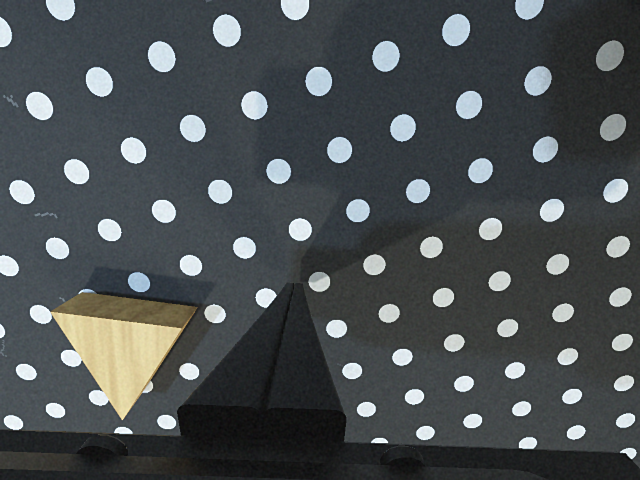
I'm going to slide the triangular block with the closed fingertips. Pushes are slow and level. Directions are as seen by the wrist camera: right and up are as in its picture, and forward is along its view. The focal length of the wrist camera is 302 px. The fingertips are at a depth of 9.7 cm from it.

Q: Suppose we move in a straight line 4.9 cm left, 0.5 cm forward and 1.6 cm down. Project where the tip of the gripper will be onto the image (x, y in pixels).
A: (151, 337)

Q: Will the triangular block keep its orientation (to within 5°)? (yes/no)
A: no
